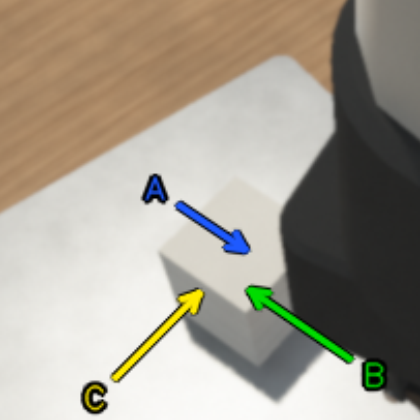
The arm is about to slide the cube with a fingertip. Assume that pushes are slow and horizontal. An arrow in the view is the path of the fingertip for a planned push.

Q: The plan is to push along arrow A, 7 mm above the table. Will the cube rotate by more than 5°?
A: Yes

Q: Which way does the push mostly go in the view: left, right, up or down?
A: right
